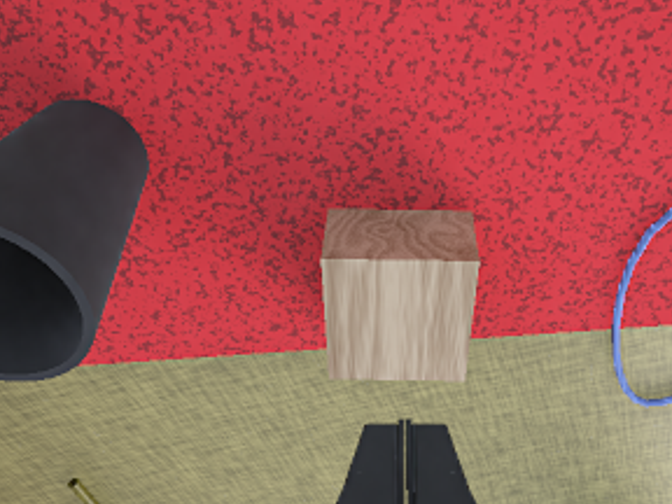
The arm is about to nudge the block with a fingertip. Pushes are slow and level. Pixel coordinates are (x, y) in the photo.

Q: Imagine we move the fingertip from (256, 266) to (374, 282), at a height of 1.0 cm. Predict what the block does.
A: It slides along with almost no turn.
